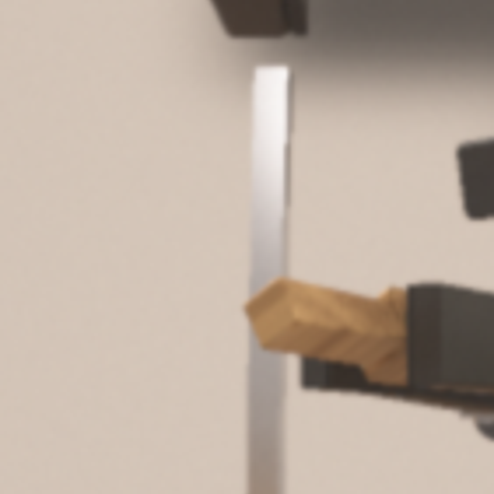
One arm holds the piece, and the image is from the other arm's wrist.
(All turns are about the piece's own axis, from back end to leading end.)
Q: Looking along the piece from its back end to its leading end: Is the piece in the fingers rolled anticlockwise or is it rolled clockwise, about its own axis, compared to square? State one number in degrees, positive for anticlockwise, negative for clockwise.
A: -30
